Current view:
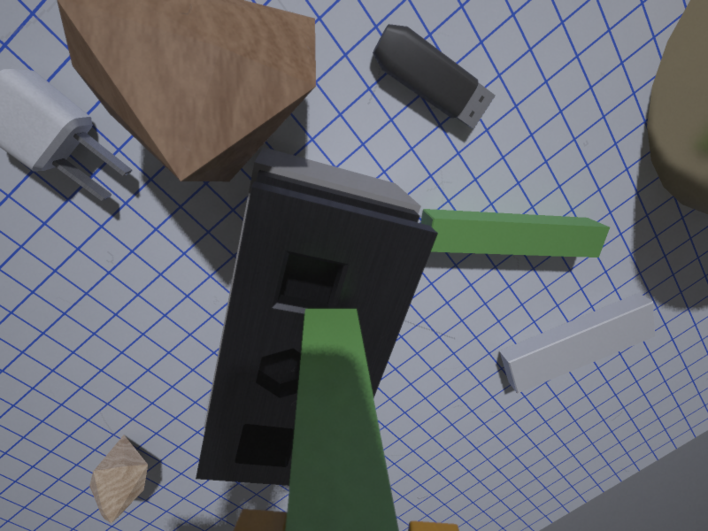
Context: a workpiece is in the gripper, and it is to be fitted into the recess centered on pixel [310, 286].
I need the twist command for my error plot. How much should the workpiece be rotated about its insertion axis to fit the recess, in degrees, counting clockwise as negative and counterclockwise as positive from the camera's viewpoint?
-13.7°
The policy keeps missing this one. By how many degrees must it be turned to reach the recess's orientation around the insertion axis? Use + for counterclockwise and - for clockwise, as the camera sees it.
-13.7°
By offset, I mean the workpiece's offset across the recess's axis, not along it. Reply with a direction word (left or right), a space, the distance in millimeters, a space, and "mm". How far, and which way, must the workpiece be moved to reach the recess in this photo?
left 4.3 mm
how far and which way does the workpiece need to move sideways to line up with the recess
4.3 mm left
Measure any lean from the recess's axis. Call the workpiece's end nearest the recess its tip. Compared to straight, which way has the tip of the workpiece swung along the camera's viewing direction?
Away from the camera
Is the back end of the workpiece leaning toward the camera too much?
Yes
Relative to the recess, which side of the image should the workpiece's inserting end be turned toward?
Left
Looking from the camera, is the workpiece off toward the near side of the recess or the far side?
Far side
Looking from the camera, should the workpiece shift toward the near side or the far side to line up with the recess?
Near side
